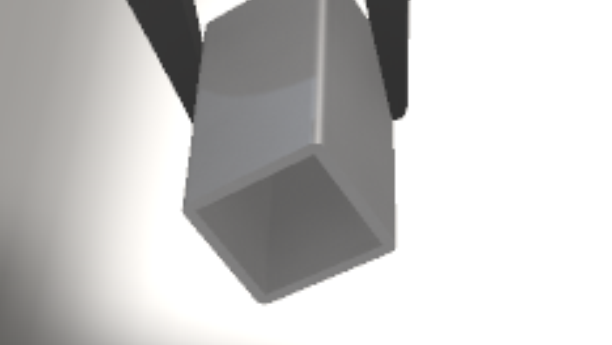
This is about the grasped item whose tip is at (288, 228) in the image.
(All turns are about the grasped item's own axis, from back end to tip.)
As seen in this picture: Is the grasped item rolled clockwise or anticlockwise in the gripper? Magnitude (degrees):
15° anticlockwise
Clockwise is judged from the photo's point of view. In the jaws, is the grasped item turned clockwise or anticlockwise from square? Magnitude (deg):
15° anticlockwise
